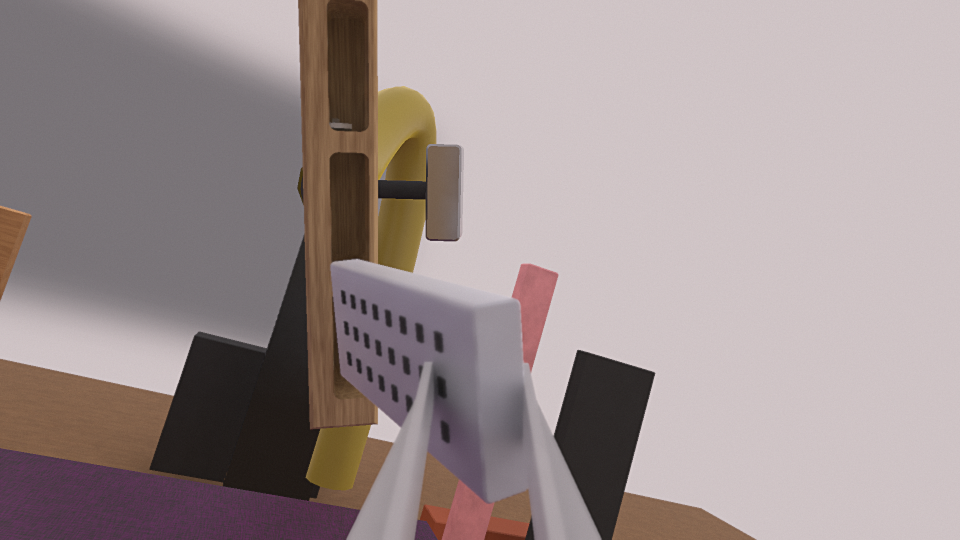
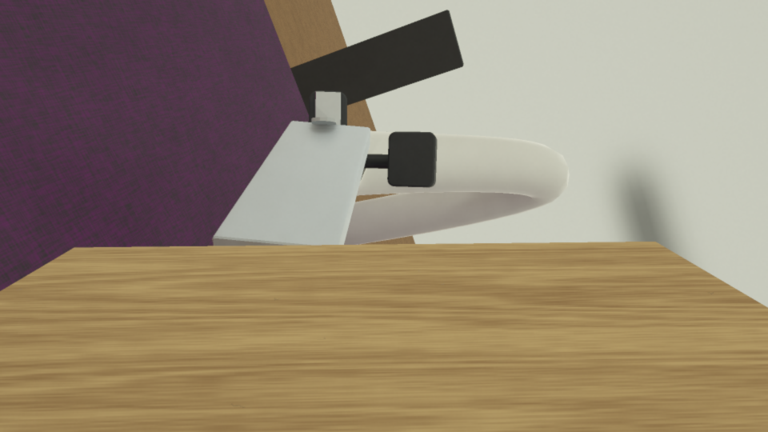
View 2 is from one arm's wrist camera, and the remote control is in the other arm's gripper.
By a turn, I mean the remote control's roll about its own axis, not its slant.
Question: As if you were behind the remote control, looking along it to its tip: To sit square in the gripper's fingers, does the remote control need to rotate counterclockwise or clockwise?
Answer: clockwise

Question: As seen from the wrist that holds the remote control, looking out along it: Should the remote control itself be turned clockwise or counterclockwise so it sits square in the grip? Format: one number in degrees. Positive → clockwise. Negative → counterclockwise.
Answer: +5
